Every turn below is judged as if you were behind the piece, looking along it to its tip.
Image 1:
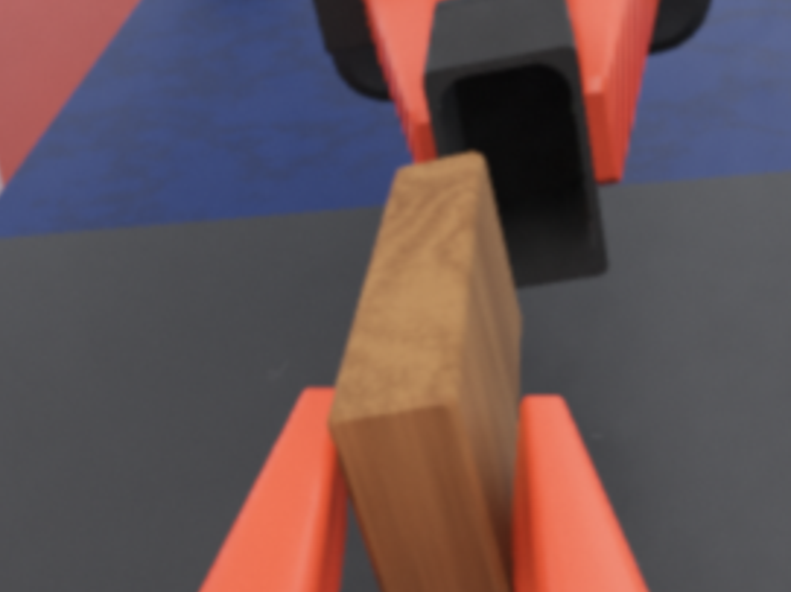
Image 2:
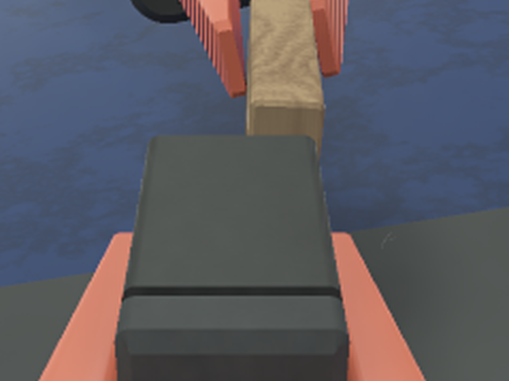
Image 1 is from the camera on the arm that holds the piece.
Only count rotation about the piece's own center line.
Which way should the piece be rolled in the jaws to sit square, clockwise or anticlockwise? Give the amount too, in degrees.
clockwise, 15°
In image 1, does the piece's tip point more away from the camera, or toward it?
away
